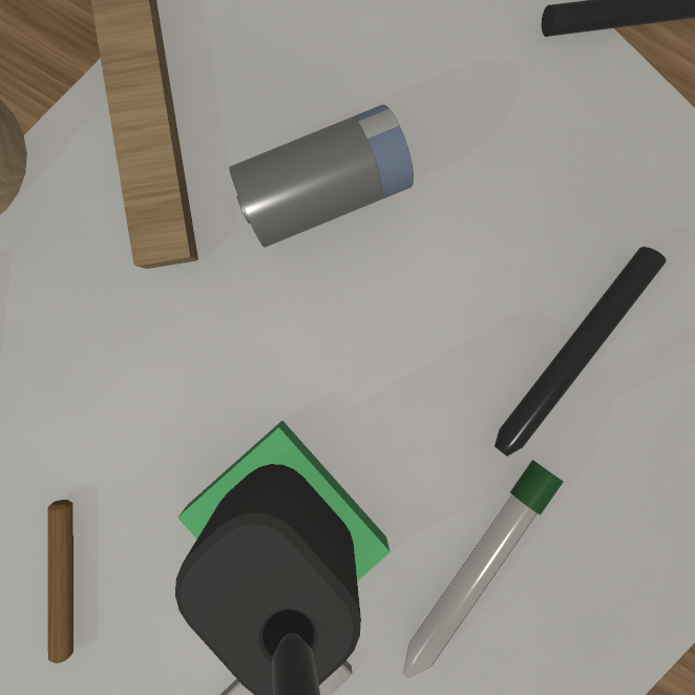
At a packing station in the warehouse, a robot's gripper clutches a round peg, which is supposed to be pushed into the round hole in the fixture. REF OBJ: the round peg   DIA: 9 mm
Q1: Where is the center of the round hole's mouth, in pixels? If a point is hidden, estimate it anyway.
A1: (288, 638)
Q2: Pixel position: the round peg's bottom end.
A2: (291, 644)
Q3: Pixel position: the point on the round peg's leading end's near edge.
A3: (292, 633)
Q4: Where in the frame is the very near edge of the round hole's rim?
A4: (291, 612)
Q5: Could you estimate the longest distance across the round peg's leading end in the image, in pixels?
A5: 23 px
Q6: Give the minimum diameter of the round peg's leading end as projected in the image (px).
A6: 21 px
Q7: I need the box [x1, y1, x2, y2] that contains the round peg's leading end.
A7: [279, 633, 302, 655]
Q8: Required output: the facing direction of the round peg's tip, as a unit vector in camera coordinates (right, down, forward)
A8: [-0.17, -0.02, 0.99]
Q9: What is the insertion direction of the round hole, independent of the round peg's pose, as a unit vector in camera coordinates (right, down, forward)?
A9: [-0.02, 0.00, 1.00]
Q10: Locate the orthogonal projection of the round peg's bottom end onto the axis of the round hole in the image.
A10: (287, 644)
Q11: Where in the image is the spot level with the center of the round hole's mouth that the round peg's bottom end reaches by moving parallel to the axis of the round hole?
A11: (291, 637)
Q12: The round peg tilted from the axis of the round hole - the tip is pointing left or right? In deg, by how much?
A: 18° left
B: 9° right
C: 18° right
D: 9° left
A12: D
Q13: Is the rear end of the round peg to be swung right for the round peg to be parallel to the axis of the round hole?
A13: No
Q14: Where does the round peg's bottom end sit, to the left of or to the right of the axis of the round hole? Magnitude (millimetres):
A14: Right, 1 mm
